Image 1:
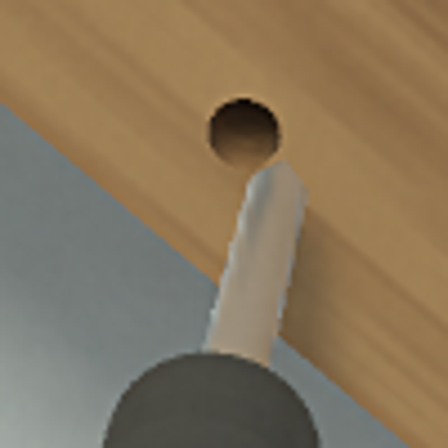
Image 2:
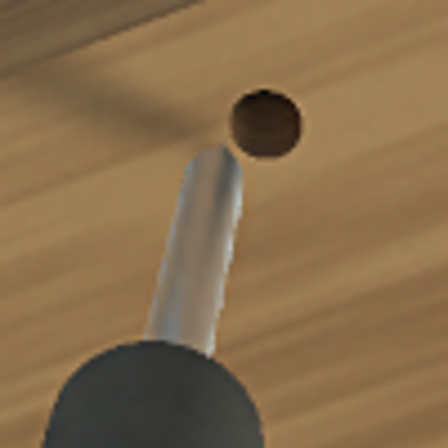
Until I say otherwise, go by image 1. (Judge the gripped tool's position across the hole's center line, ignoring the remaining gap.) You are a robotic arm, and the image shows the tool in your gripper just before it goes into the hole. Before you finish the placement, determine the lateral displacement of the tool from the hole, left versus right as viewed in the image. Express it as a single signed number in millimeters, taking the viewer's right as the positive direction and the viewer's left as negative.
+2 mm
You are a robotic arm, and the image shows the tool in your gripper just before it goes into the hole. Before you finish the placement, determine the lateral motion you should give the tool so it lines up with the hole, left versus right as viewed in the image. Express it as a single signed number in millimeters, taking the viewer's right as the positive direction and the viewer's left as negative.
-2 mm
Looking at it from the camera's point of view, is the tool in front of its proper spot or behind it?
behind
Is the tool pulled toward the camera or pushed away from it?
pushed
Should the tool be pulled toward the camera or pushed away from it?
pulled
